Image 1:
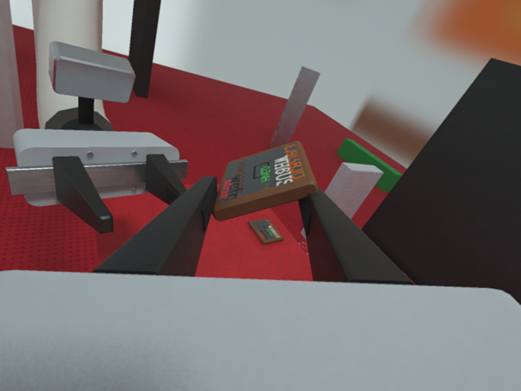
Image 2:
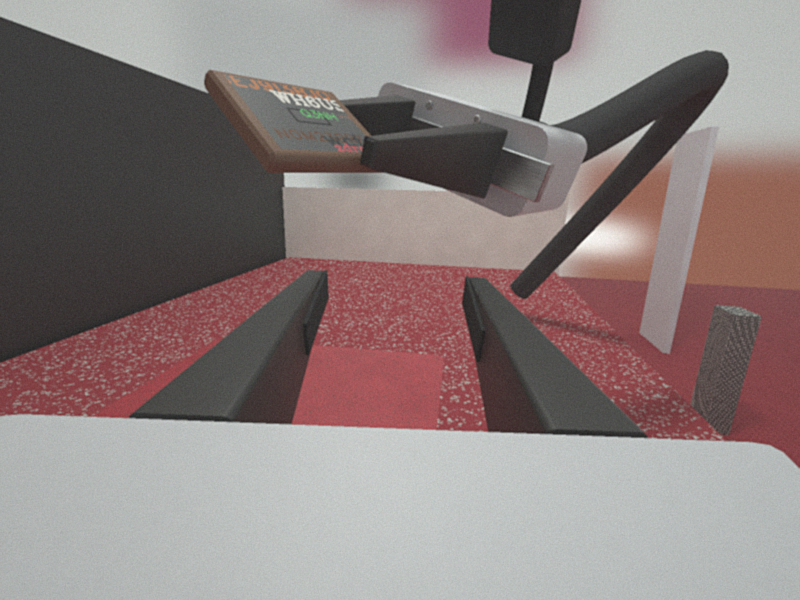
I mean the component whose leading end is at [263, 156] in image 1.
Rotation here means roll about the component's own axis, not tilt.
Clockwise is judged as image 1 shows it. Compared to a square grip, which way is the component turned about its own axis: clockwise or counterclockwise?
Counterclockwise
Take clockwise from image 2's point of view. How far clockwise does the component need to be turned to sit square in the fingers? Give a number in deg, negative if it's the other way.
-20.9
